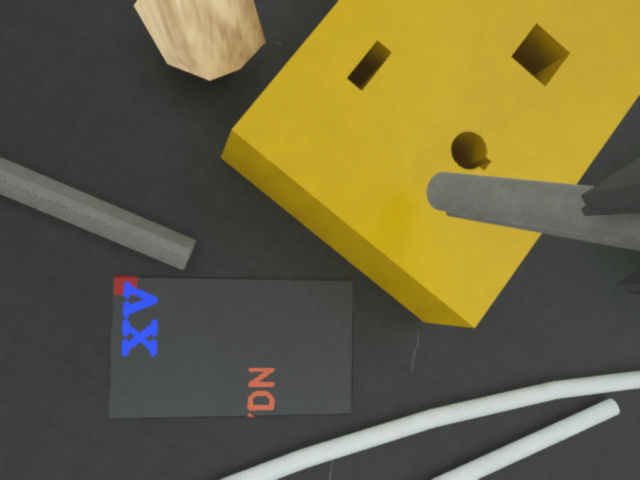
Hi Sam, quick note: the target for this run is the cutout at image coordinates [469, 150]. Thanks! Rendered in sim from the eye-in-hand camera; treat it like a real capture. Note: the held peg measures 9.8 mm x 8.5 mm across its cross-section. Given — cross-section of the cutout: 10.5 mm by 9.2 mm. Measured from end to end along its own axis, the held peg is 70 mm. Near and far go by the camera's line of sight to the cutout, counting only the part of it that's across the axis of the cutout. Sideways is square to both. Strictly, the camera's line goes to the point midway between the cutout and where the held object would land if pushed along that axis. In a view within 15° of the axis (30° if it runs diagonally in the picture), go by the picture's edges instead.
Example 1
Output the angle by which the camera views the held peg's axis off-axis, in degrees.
37

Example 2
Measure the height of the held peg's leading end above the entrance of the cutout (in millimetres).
13.0

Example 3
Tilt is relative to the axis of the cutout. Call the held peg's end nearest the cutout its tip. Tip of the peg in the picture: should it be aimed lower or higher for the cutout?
lower

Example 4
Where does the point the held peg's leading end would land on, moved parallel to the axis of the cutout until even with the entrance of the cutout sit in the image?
x=421, y=198

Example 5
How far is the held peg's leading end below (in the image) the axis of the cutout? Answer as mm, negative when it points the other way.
6.0

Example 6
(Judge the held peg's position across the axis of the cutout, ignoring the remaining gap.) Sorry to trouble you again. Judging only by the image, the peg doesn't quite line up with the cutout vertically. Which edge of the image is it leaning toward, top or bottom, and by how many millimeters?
Bottom, 6.0 mm

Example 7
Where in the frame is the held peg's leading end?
x=441, y=191

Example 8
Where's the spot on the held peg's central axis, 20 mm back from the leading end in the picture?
x=504, y=199

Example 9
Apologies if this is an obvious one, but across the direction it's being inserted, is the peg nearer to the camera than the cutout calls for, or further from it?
nearer

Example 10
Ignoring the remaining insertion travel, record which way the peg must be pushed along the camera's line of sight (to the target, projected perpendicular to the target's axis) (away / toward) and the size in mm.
Away, 16.0 mm

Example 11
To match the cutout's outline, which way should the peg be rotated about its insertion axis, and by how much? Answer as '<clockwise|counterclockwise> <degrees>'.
counterclockwise 22

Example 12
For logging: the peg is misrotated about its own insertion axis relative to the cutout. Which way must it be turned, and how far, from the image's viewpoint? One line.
counterclockwise 22 degrees

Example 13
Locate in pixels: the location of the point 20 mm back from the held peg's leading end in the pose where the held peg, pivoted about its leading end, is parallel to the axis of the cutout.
x=479, y=177

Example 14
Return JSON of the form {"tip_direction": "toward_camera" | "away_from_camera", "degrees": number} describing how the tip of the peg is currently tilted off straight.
{"tip_direction": "toward_camera", "degrees": 11}

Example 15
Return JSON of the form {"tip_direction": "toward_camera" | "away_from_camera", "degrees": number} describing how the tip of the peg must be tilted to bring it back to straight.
{"tip_direction": "away_from_camera", "degrees": 11}

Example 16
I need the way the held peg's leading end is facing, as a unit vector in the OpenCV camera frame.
[-0.47, -0.14, 0.87]
